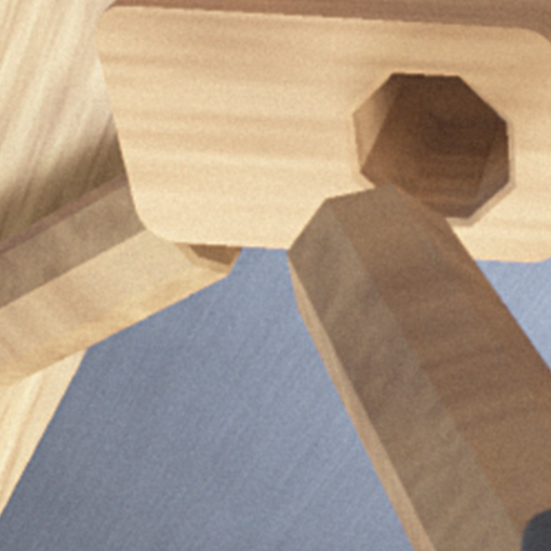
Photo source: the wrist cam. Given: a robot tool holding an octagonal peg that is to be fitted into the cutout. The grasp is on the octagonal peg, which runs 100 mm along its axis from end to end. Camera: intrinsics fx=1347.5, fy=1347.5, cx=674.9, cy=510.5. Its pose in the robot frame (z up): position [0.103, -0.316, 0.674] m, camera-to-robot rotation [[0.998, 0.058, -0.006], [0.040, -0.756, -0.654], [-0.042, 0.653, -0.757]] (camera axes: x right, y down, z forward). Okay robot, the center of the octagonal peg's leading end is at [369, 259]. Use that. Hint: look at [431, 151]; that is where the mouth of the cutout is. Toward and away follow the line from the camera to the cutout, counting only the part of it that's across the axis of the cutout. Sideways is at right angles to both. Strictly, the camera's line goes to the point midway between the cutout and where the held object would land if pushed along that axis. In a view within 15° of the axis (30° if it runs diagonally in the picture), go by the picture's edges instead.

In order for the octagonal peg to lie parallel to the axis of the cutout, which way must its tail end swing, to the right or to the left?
left
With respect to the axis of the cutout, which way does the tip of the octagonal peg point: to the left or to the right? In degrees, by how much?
left, 25 degrees
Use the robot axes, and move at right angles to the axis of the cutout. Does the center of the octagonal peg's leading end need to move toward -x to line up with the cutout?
no
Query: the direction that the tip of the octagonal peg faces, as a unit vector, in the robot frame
[-0.47, -0.01, -0.88]
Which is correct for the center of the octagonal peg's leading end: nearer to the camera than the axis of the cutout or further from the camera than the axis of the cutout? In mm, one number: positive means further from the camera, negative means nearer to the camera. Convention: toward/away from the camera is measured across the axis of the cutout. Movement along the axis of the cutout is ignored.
6.4
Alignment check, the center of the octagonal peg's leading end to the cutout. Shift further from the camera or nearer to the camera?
nearer
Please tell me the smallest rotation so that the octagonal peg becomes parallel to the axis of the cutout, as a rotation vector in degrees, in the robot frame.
[1, -28, 0]
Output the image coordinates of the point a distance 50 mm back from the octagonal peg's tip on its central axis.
[499, 482]
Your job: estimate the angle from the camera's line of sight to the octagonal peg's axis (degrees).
32 degrees
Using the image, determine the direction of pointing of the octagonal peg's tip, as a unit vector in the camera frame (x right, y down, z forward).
[-0.43, -0.59, 0.68]
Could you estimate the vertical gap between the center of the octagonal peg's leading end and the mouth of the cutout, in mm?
21.6 mm
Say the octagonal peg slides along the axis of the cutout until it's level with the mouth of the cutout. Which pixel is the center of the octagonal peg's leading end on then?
[401, 182]
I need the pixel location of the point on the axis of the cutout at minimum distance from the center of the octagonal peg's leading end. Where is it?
[400, 227]
